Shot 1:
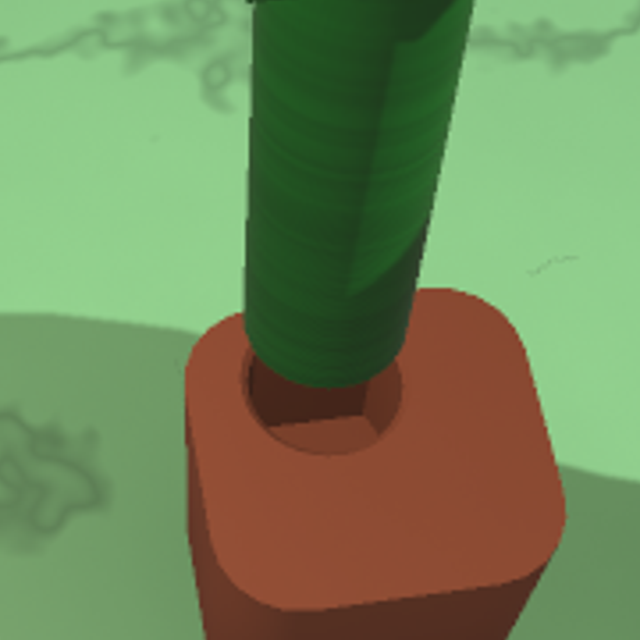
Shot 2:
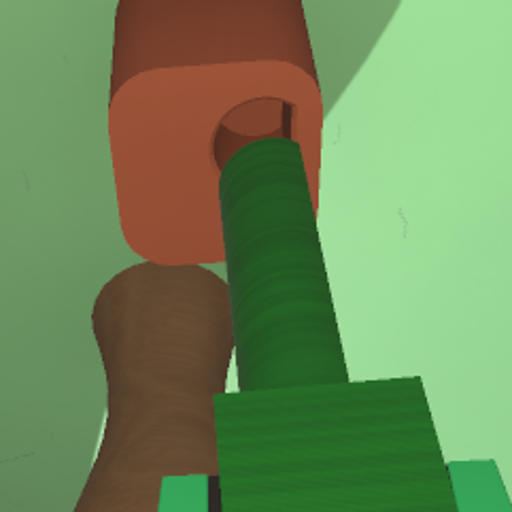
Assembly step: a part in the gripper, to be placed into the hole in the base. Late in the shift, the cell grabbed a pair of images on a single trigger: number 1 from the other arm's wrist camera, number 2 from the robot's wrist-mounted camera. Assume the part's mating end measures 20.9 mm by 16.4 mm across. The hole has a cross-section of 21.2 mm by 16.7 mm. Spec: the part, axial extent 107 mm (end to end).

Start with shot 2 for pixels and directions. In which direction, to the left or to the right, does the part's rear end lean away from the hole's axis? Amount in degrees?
1° right

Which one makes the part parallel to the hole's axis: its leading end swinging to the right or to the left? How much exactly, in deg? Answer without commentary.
1° right

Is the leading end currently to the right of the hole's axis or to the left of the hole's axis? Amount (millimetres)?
0.5 mm right

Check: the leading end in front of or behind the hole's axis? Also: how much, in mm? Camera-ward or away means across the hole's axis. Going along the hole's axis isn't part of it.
1.1 mm in front

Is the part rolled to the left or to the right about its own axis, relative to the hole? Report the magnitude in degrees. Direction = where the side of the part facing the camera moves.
1° left
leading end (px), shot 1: x=325, y=316
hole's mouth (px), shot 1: x=326, y=379
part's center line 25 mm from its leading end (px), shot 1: x=339, y=199
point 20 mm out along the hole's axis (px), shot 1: x=337, y=302
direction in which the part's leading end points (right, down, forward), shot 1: [0.04, 0.33, 0.94]
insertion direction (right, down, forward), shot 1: [0.03, 0.31, 0.95]
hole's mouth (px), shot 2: x=262, y=149
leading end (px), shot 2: x=269, y=185
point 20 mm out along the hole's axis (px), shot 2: x=269, y=201
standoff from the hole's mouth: 16.1 mm
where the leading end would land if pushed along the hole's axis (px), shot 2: x=264, y=143
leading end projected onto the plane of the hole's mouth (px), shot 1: x=316, y=378

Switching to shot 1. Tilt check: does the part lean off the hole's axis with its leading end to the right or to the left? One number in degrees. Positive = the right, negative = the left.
0

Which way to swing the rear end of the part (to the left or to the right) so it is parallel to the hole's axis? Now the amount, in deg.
0°
